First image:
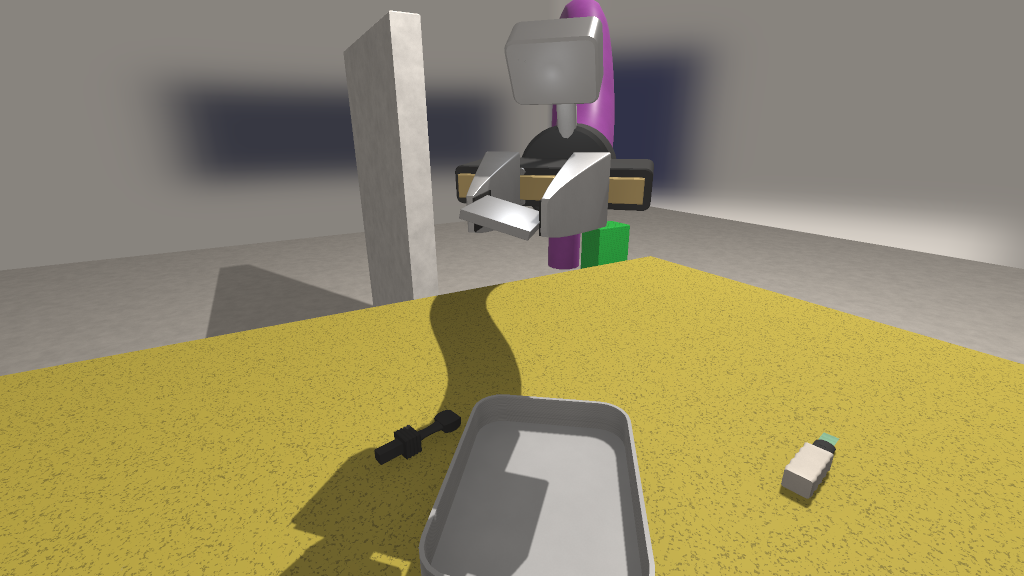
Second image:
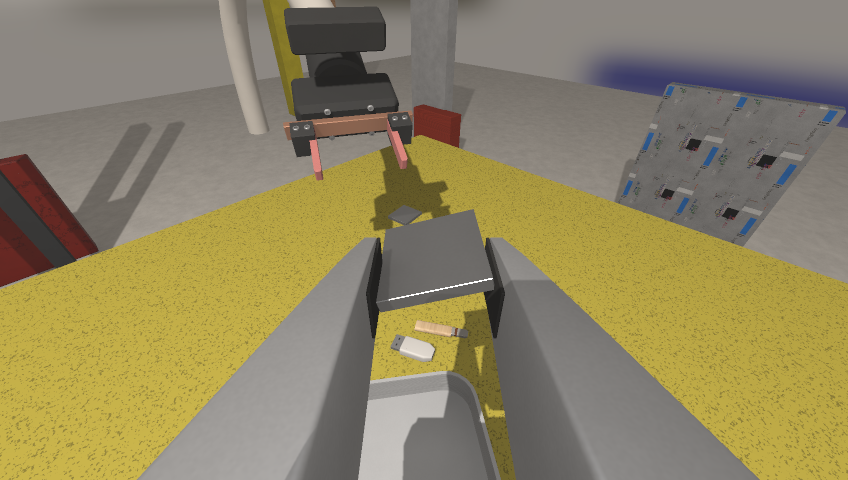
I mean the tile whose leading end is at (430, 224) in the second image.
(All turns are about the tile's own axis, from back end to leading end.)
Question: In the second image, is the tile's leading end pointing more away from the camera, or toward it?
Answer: away

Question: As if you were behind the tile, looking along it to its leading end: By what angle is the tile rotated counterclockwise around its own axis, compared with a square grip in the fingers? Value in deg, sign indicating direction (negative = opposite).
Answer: 14.9

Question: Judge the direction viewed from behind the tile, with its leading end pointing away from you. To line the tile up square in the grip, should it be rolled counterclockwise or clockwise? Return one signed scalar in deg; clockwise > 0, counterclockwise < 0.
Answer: 14.9
